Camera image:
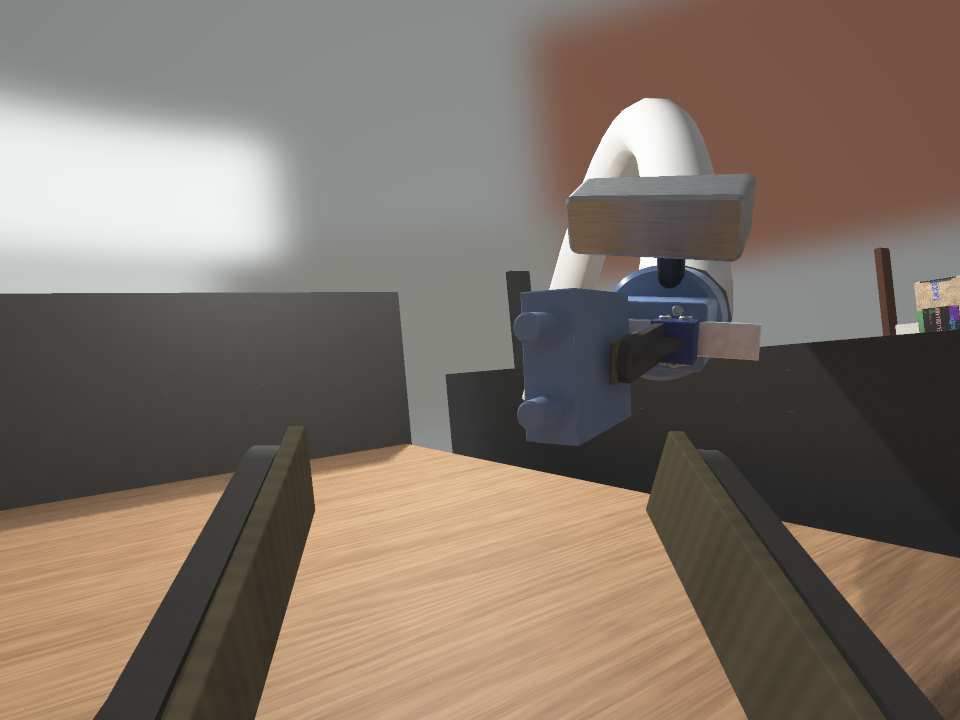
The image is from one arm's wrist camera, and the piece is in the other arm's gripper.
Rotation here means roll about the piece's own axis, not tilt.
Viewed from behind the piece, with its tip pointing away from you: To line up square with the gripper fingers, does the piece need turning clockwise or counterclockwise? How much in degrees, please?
5.1° counterclockwise
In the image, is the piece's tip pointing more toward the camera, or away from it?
toward
